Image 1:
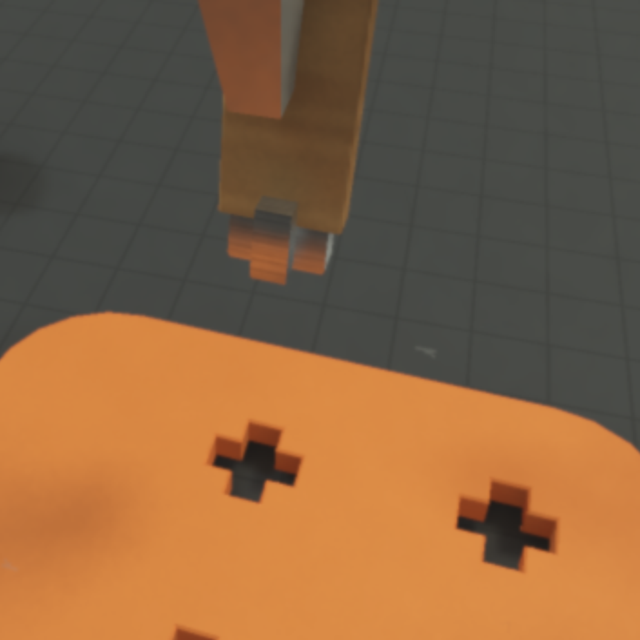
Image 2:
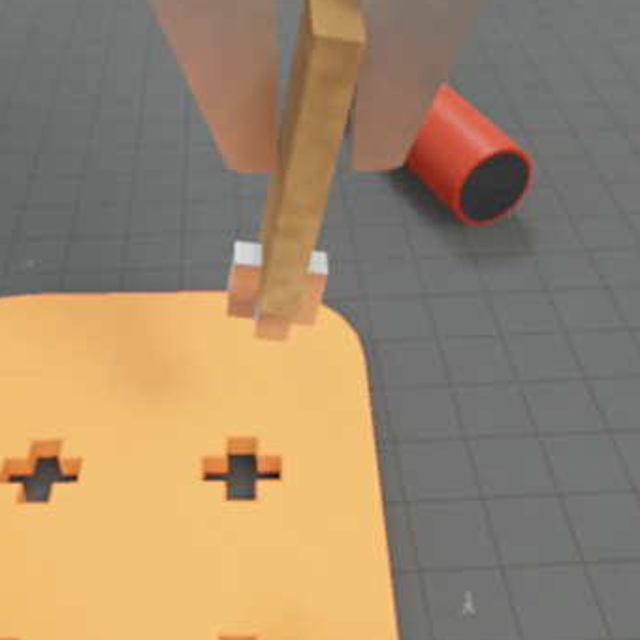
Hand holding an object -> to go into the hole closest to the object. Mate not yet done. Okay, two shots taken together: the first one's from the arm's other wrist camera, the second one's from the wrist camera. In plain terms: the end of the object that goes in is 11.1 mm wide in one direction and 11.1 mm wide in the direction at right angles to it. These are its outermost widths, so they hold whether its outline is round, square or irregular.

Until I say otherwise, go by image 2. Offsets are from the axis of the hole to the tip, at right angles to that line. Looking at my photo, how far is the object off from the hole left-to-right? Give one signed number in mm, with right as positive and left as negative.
+5 mm
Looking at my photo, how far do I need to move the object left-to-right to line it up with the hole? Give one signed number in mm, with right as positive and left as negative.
-5 mm
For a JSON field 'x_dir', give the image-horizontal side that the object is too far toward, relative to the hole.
right
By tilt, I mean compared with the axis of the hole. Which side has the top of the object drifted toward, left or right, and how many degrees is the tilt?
Right, 10°
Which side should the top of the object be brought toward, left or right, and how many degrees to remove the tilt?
Left, 10°
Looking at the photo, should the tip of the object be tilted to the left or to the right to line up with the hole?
To the right.
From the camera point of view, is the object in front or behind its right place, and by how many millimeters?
In front, 1 mm
